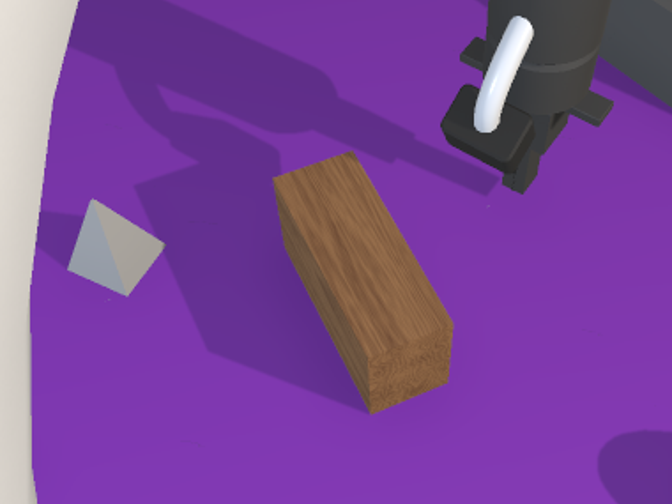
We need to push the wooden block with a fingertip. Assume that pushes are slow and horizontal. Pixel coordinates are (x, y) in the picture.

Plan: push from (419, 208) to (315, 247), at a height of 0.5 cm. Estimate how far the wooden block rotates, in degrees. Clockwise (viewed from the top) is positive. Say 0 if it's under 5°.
-32
